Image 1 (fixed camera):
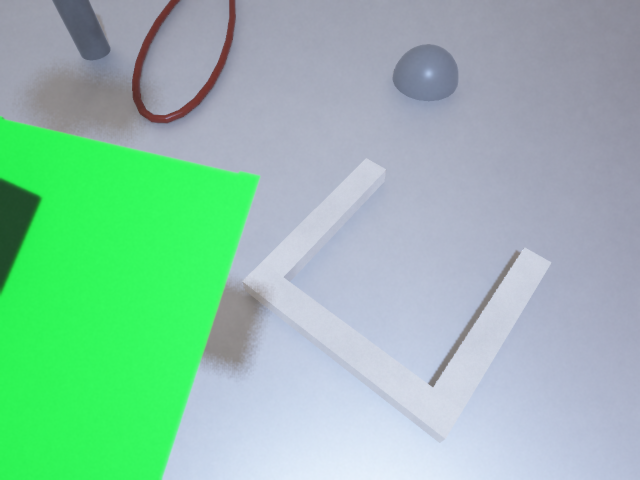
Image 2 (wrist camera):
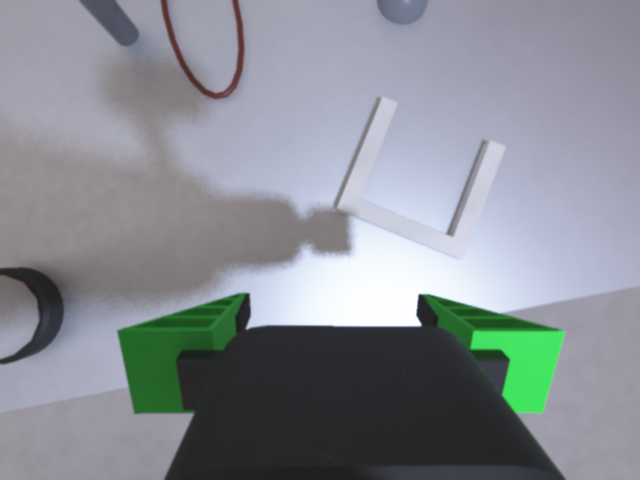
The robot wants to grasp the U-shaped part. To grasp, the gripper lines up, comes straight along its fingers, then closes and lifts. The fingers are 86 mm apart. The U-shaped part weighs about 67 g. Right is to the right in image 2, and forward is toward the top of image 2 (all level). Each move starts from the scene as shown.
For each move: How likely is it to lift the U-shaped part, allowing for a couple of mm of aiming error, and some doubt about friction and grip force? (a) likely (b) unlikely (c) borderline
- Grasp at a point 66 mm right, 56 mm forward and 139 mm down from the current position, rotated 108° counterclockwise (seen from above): b
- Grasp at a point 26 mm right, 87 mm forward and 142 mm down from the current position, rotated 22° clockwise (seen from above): b
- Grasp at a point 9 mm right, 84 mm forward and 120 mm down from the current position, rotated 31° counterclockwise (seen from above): b
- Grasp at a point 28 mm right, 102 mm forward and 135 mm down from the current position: b
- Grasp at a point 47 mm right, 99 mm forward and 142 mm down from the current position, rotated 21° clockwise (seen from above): a
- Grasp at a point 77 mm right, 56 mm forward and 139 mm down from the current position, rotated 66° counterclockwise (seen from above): a
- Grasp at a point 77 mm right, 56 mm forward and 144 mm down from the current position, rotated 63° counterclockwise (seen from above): a
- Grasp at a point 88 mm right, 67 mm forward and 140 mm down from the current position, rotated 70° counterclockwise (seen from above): c
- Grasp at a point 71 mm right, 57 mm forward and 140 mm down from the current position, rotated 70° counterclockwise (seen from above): a
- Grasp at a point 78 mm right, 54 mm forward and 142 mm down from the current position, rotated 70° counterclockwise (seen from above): a
